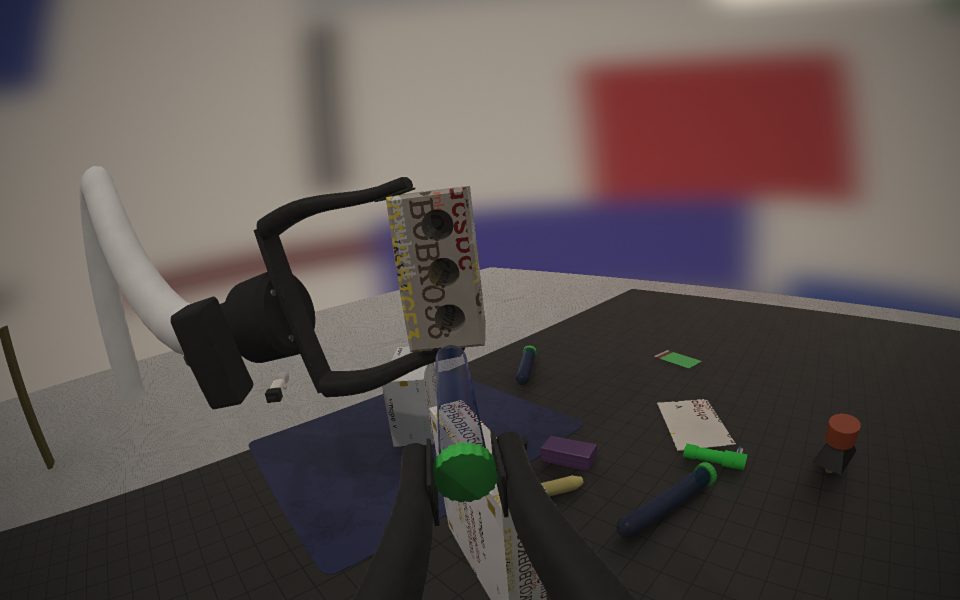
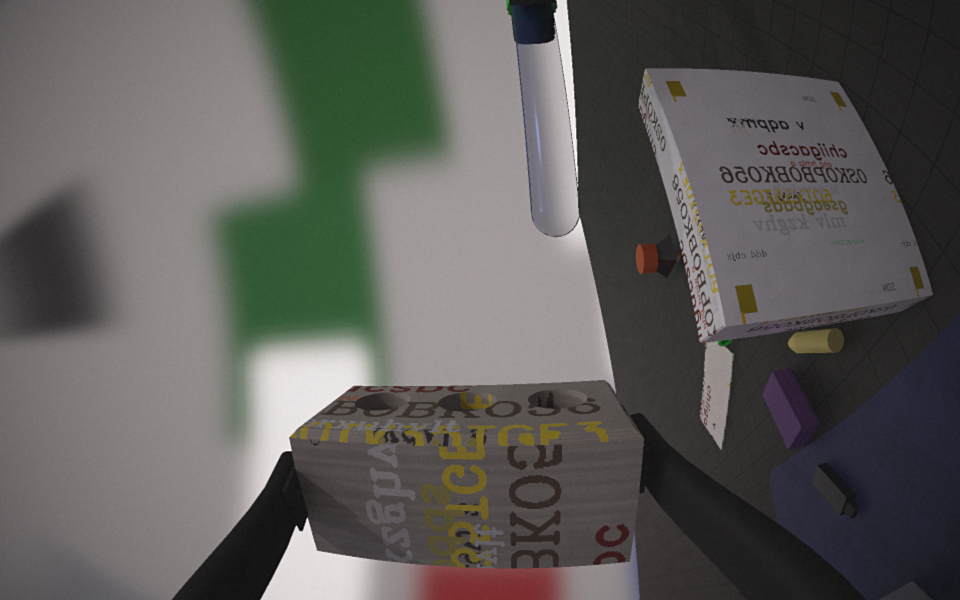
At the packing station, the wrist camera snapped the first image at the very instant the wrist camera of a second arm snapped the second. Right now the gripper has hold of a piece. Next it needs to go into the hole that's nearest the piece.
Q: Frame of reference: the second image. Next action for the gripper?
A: Swing the piece's back end 7.5° nearer to the camera, pivoting on its tip. Shift the piece 2 mm to the left and 4 mm nearer to the camera. Then guide it straight in.

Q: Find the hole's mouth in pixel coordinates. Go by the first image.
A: (449,319)

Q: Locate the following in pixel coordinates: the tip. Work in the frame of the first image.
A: (450,354)

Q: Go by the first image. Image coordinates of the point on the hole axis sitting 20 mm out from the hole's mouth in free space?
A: (446,331)

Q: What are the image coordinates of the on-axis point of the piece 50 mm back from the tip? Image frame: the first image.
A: (457,408)

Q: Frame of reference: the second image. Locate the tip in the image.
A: (557,236)

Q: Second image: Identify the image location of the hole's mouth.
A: (557,398)

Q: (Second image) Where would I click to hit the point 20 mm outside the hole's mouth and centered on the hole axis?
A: (556,332)

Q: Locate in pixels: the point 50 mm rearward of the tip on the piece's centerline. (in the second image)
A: (542,86)

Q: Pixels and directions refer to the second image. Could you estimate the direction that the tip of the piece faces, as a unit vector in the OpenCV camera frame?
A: [0.04, 1.00, -0.03]

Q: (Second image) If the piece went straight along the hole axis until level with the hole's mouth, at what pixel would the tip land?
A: (562,393)

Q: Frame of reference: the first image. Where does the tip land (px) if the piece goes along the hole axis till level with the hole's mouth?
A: (457,321)

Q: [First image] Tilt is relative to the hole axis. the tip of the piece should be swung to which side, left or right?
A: right

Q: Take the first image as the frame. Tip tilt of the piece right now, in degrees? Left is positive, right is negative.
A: +7.1°
